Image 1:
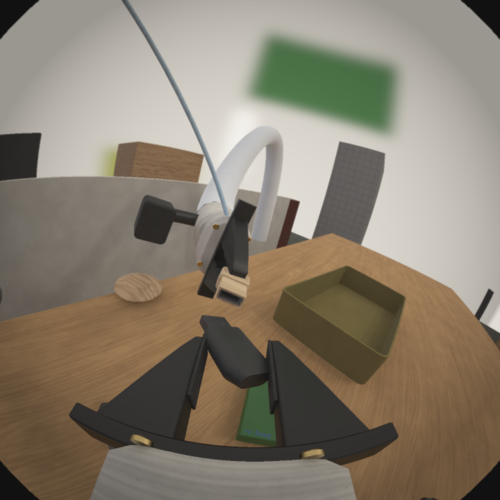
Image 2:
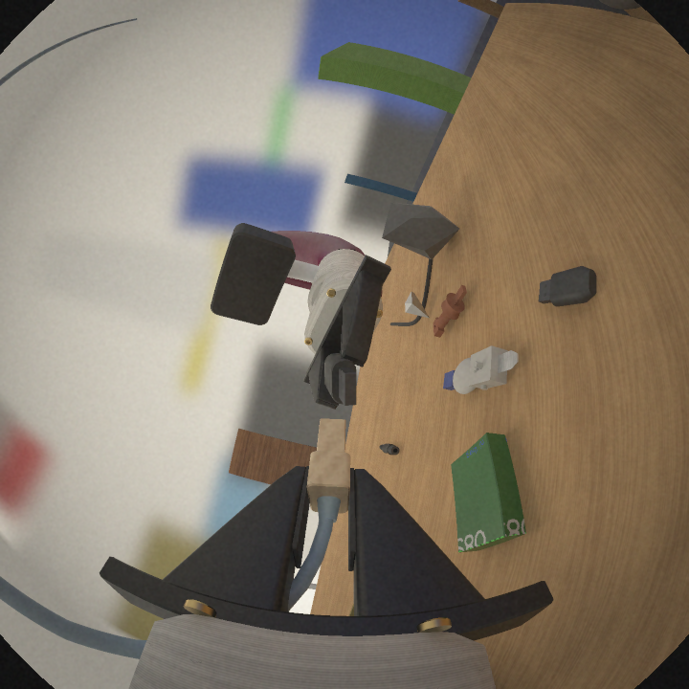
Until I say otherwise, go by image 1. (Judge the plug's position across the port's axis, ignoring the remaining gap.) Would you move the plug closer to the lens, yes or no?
Yes
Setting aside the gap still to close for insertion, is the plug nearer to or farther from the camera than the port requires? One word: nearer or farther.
farther
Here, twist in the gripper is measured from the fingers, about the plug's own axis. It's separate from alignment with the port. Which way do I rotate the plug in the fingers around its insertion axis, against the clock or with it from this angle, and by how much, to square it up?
Against the clock, 22°
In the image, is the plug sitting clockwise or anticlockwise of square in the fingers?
clockwise
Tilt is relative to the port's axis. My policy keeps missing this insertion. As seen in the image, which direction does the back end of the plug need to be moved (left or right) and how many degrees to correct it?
Left, 30 degrees
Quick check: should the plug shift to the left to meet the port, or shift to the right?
It should shift to the right.
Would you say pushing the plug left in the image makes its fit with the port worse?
Yes
